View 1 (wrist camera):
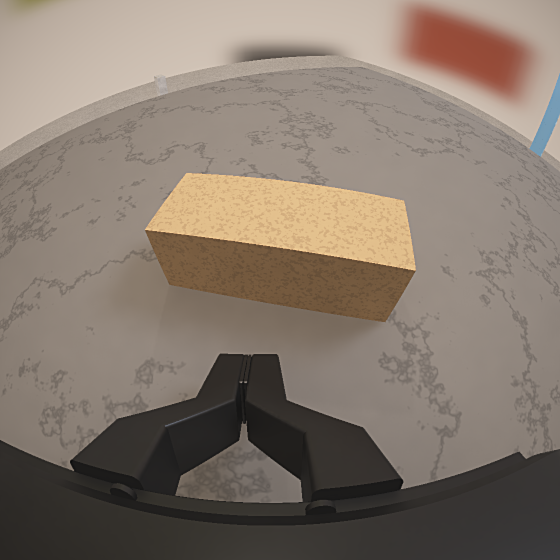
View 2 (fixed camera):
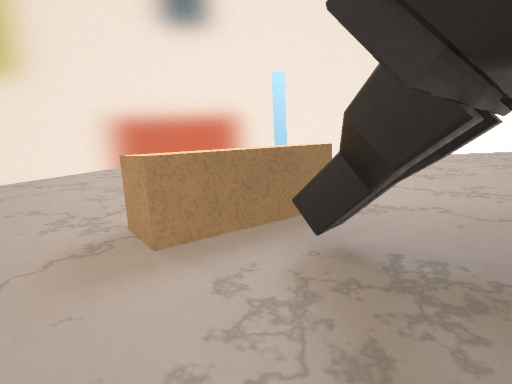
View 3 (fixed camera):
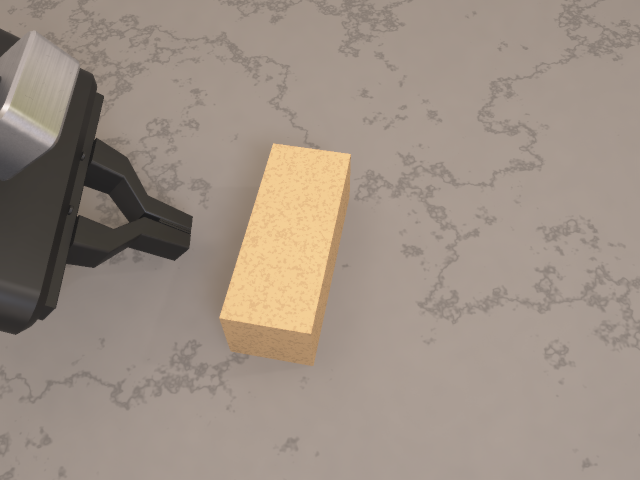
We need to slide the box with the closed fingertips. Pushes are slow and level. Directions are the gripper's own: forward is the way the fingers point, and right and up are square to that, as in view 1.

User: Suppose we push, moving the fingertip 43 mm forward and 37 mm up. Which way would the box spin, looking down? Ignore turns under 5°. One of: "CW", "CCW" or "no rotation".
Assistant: CW
